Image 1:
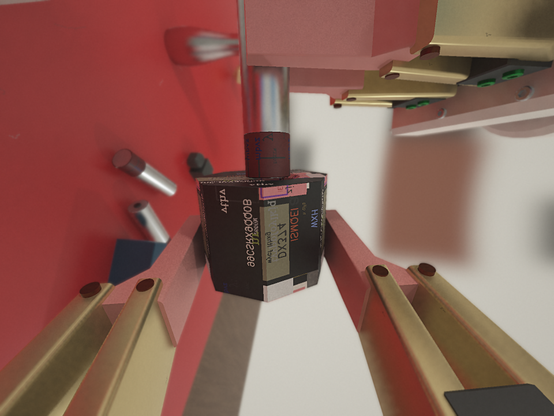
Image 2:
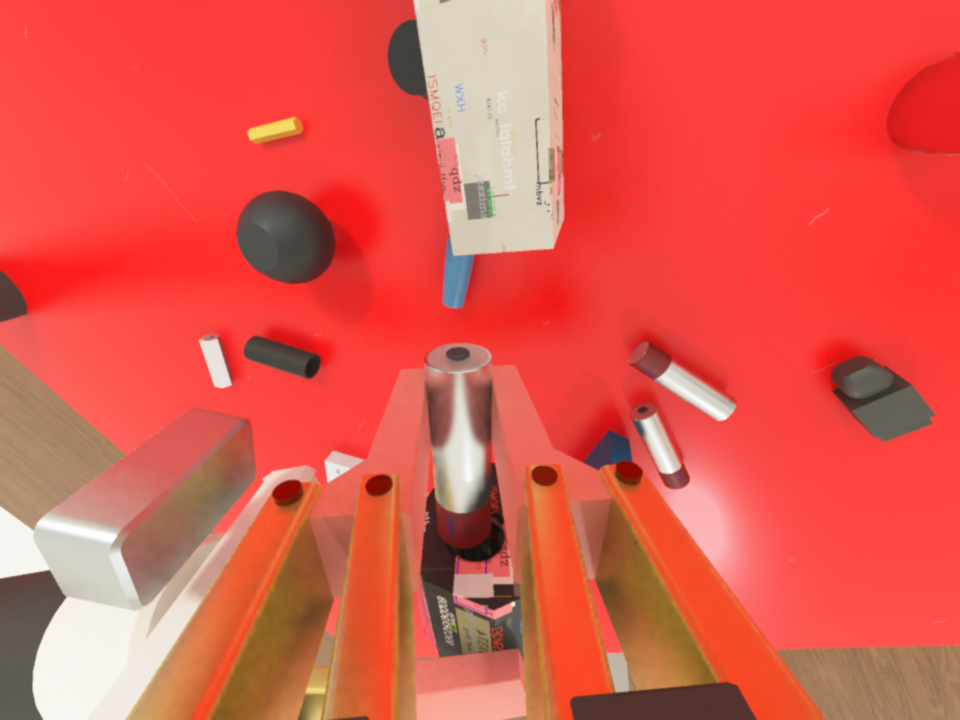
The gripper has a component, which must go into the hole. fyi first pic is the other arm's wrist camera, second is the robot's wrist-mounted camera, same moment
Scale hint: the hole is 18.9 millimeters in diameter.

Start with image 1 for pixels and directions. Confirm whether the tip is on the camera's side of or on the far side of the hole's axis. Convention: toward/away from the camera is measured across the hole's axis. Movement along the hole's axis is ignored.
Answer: camera's side
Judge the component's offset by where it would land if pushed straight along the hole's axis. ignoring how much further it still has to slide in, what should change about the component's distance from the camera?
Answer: make it farther
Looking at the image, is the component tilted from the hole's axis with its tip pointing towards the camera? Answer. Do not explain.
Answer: yes
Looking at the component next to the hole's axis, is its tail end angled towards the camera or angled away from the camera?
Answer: away
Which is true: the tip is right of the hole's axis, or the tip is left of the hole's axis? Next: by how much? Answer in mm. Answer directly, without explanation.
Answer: left, 2.5 mm
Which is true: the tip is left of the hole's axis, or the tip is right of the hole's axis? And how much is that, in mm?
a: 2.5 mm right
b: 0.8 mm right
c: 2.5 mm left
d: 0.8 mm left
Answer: c
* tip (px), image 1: (268, 176)
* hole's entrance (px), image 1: (274, 176)
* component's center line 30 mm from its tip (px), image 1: (265, 96)
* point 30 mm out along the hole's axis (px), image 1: (272, 100)
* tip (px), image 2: (464, 525)
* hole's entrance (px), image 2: (476, 533)
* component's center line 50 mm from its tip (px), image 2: (459, 403)
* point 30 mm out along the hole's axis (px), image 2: (469, 464)
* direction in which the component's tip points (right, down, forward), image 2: [0.01, 0.90, 0.44]
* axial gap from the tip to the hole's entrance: 0.6 mm
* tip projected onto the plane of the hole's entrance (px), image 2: (464, 526)
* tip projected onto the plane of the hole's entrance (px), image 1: (268, 178)
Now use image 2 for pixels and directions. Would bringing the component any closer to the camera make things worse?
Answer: No
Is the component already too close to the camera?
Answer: No
